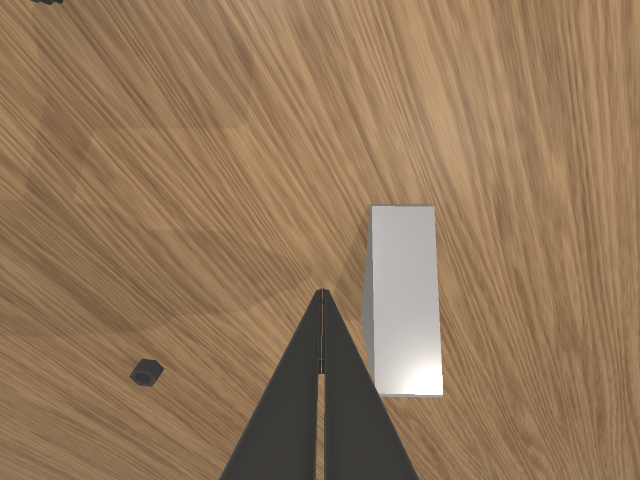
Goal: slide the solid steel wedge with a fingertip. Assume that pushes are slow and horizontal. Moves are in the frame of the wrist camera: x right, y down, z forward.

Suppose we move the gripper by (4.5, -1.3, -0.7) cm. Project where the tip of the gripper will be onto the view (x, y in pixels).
(423, 268)

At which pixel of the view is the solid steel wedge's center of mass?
(397, 303)

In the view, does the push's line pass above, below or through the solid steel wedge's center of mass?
Above it

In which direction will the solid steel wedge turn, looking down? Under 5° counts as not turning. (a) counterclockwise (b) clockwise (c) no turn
b

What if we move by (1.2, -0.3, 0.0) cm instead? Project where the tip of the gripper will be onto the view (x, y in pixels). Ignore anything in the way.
(348, 288)

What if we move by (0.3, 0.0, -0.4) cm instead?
(328, 296)

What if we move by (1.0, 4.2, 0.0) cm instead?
(344, 381)
